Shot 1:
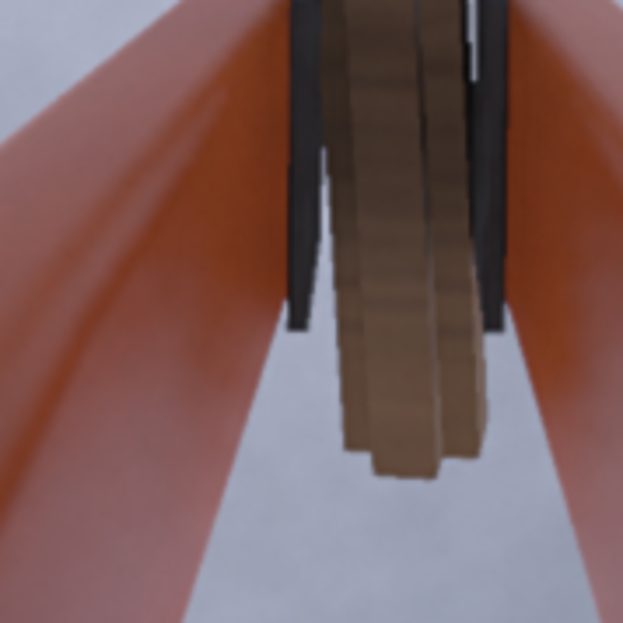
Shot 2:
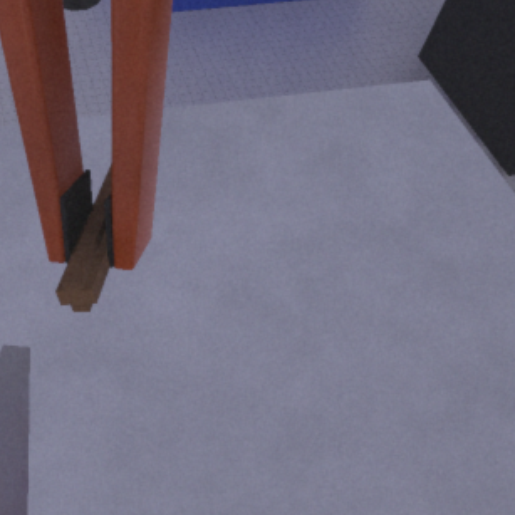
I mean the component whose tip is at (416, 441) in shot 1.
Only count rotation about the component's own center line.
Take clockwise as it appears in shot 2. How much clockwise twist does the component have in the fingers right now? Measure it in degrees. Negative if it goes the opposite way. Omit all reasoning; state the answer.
-10
